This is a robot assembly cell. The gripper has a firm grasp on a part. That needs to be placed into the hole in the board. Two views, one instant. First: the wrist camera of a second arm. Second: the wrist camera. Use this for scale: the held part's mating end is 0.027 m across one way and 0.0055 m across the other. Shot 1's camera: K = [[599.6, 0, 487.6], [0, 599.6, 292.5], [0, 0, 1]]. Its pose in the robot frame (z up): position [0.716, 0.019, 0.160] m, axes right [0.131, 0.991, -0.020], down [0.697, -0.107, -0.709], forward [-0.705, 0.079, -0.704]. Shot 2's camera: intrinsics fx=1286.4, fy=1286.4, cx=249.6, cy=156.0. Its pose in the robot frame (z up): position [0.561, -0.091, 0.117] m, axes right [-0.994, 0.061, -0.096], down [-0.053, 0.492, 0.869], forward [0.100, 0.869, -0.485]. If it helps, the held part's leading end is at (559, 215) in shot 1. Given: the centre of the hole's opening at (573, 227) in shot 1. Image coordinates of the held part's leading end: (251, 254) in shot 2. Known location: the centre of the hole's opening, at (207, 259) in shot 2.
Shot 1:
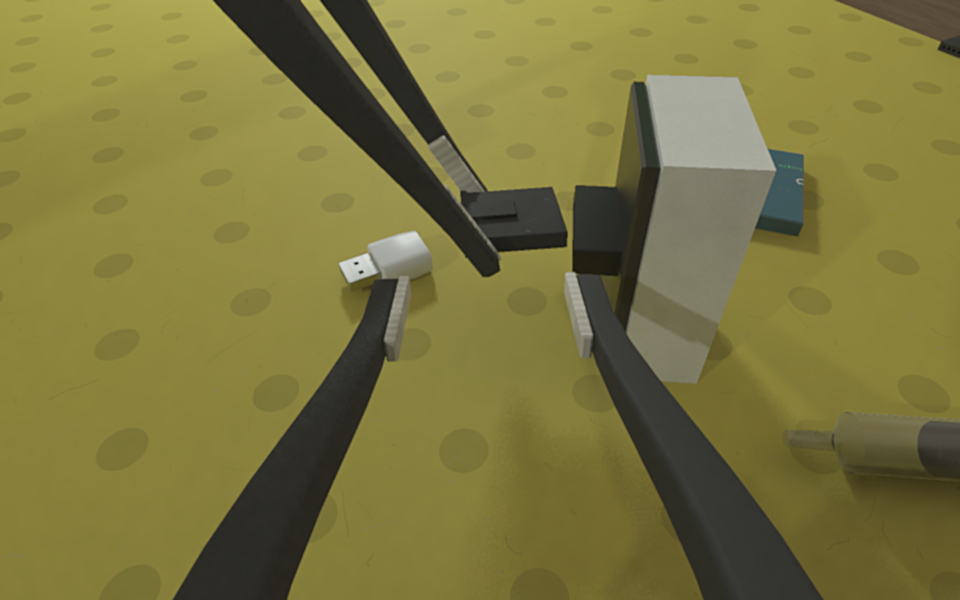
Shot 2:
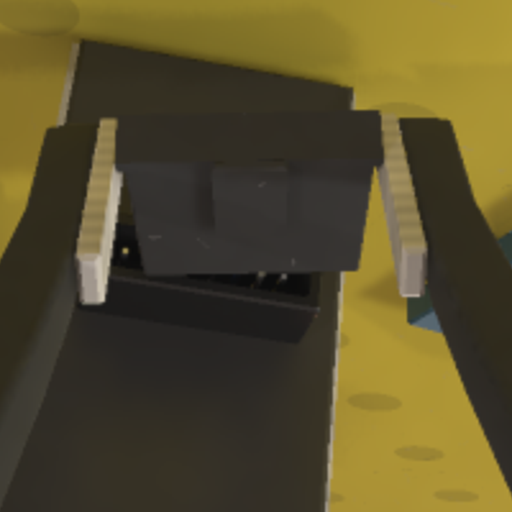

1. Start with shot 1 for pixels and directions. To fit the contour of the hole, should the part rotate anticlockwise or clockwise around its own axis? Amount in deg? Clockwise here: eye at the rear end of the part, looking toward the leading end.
Clockwise, 6°
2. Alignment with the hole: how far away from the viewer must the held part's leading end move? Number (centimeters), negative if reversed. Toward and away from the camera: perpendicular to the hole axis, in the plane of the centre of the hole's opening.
-0.39
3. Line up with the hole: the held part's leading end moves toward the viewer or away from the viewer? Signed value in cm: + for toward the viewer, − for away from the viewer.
+0.39
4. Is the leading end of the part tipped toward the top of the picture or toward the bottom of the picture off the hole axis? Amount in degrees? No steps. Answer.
Up, 7°
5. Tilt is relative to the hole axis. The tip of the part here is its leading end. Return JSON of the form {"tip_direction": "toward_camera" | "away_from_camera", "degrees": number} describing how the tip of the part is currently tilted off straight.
{"tip_direction": "away_from_camera", "degrees": 8}
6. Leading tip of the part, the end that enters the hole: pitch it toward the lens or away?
Toward the lens
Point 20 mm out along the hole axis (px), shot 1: (505, 223)
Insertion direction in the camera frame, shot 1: [0.99, 0.06, -0.09]
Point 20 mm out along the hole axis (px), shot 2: (232, 190)
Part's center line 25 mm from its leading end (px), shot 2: (249, 155)
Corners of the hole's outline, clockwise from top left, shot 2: (104, 220), (312, 254), (309, 297), (97, 263)
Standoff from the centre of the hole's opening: 0.41 cm
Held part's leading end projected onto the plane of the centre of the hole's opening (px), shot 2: (245, 267)
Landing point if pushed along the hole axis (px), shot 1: (573, 216)
